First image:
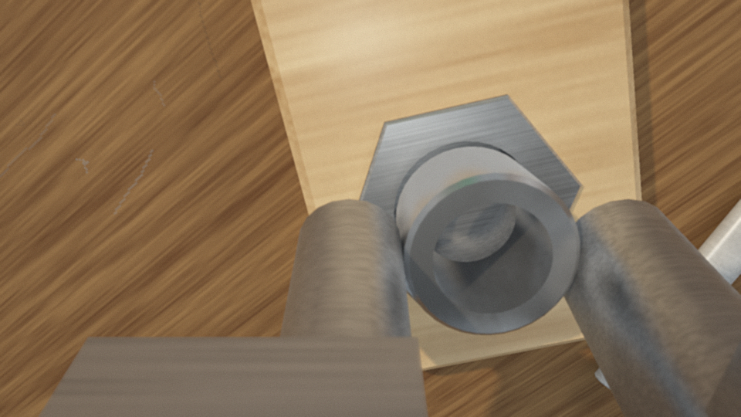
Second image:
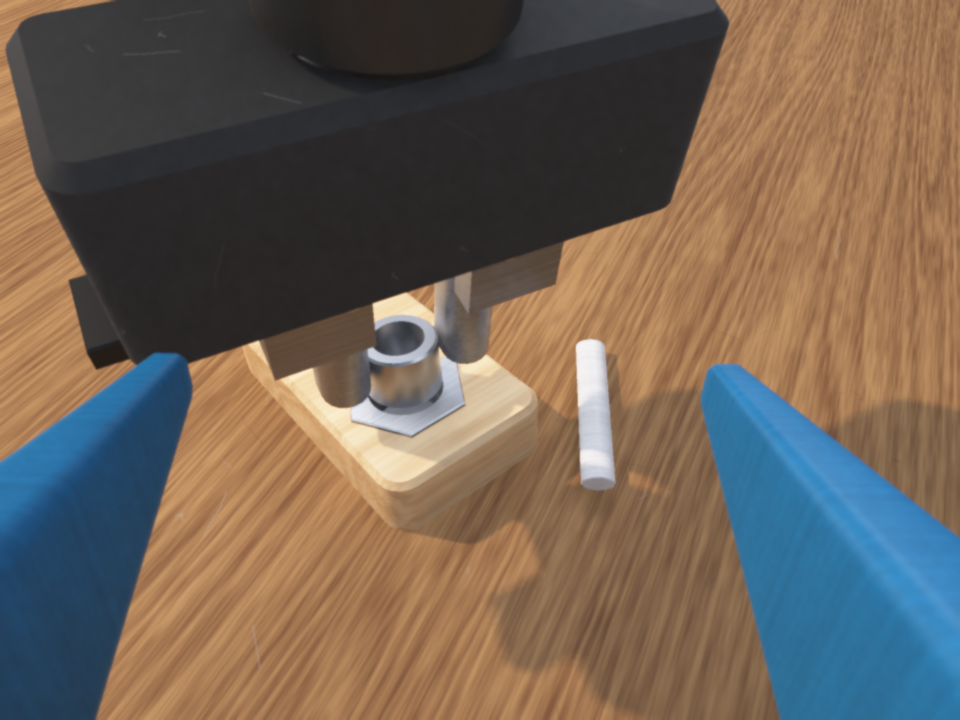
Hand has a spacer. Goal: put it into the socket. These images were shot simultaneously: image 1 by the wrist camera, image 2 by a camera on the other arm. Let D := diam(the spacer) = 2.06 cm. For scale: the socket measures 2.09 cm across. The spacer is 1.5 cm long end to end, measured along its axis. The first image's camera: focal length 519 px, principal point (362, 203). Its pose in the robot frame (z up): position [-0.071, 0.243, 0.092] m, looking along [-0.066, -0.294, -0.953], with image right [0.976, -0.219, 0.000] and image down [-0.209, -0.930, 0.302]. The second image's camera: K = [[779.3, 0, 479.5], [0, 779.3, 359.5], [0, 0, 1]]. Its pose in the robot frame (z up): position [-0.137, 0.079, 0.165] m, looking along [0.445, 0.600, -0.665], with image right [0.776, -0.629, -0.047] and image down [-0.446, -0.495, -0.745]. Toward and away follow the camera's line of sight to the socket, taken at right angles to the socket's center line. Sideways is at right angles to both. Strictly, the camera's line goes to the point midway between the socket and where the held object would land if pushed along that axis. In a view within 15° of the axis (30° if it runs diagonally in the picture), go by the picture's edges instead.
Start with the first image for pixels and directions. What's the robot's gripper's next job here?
It's lined up and straight, so push it straight in.
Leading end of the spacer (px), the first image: (467, 217)
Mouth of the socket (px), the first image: (464, 210)
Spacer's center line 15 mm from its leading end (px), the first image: (492, 259)
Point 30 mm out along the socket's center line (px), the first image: (523, 311)
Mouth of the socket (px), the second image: (405, 387)
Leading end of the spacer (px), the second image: (404, 380)
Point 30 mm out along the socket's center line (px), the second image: (391, 300)
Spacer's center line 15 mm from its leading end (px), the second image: (398, 338)
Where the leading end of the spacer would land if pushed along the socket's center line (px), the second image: (405, 388)
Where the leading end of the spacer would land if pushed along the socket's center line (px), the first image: (464, 211)
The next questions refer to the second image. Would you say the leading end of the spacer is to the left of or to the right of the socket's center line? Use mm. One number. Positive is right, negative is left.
0.0
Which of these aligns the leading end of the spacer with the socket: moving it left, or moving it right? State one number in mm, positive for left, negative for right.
0.0
